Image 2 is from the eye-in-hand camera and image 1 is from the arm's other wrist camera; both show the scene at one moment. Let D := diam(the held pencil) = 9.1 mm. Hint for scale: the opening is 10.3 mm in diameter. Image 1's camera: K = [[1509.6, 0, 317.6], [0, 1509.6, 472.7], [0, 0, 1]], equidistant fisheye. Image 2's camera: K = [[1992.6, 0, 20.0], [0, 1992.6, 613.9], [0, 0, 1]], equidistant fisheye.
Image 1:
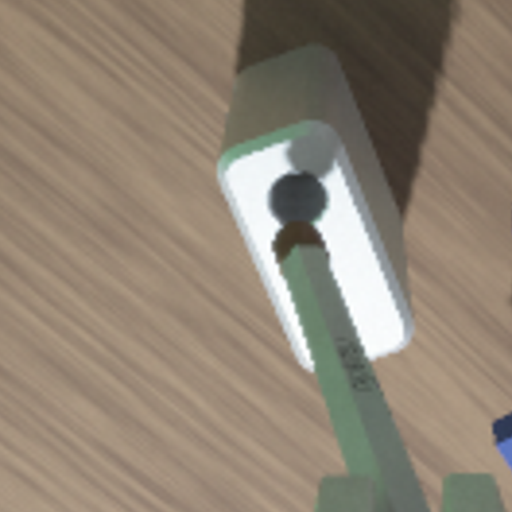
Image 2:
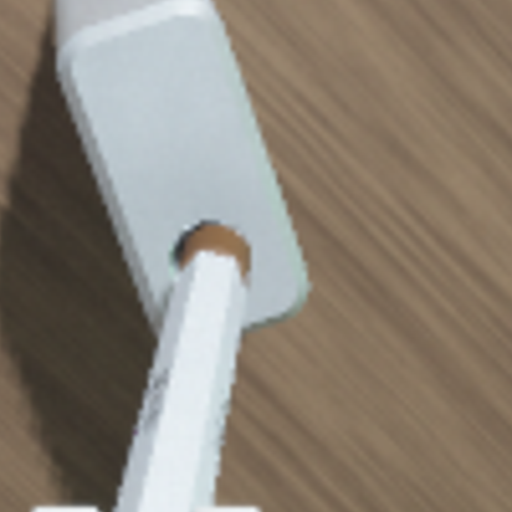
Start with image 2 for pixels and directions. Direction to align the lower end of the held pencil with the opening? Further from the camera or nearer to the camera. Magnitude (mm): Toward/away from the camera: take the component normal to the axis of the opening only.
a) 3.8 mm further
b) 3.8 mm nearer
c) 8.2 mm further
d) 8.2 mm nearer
a

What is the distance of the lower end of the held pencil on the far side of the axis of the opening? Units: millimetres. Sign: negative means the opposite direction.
-3.8

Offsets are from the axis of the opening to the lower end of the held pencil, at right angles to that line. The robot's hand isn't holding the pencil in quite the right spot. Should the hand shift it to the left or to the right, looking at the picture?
It should shift it to the left.

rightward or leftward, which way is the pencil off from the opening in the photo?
rightward

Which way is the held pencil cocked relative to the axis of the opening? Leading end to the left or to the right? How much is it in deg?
right, 9°
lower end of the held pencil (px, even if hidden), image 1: (296, 242)
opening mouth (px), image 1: (298, 199)
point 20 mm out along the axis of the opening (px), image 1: (295, 244)
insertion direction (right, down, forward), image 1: [0.01, -0.53, 0.85]
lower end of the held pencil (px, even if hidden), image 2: (217, 254)
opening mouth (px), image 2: (209, 259)
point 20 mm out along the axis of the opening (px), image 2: (223, 308)
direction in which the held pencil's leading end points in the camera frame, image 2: [0.16, -0.49, 0.86]
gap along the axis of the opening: 10.0 mm
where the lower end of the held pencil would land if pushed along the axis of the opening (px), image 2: (211, 231)
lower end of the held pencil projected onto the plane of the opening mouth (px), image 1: (298, 220)

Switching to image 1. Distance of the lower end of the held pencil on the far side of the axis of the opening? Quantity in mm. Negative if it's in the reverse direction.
4.0

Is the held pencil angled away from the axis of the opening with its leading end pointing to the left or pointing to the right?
left

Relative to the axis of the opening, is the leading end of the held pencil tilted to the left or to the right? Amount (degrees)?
left, 9°
